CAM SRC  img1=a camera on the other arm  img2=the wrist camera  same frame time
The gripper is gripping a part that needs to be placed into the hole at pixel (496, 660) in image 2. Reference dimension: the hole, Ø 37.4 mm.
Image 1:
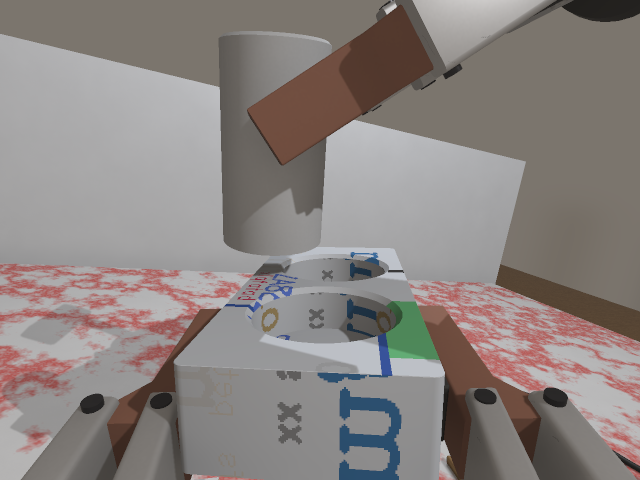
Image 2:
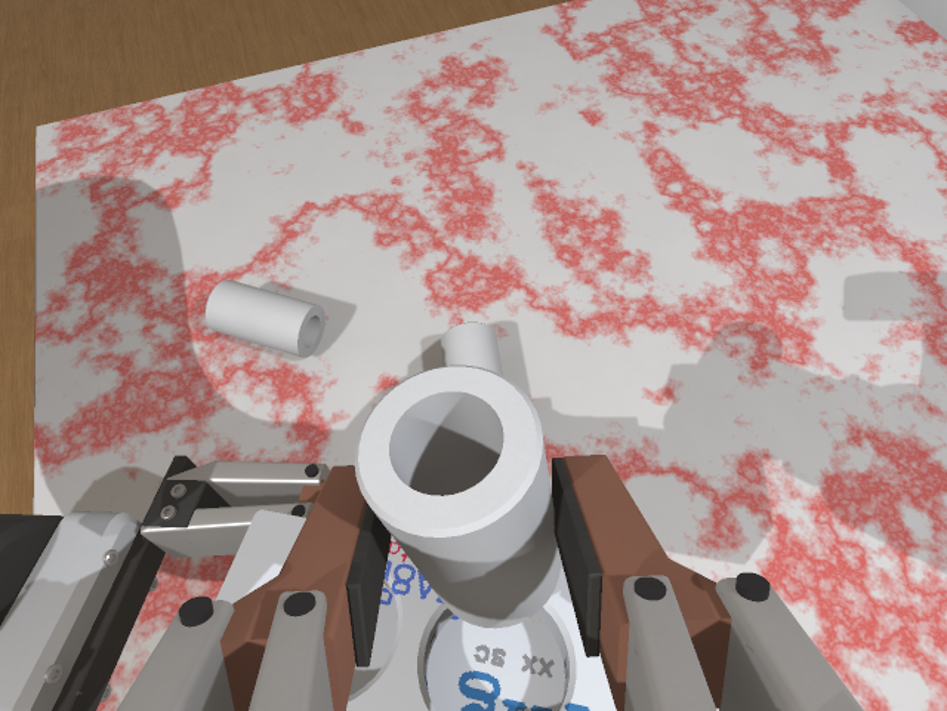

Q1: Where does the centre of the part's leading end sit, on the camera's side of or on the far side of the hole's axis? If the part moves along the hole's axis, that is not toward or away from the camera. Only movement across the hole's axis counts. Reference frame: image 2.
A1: far side

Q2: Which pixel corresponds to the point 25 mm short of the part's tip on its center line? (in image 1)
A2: [273, 168]

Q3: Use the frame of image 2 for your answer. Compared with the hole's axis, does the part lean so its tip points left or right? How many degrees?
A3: 8 deg right

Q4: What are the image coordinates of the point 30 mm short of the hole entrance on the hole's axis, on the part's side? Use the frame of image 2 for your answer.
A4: [498, 627]

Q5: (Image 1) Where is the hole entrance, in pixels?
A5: [333, 265]

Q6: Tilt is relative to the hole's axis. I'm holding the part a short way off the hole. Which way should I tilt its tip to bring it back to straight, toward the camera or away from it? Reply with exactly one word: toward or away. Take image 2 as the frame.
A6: toward

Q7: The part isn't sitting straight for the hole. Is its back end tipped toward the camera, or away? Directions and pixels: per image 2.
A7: Toward

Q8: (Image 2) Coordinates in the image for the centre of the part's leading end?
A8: [494, 558]

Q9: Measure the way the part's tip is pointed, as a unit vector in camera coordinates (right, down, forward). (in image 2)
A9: [0.17, 0.59, 0.79]

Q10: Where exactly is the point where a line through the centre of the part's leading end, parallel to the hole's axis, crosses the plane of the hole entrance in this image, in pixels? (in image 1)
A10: [273, 267]

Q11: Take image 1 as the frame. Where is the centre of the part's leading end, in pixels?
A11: [272, 238]

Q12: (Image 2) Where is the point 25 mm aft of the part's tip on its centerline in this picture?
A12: [480, 522]

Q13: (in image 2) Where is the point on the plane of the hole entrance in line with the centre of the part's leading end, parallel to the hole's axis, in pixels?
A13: [494, 572]

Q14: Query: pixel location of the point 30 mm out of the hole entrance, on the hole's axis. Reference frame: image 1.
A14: [334, 184]

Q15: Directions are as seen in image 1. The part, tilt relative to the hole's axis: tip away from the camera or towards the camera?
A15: away
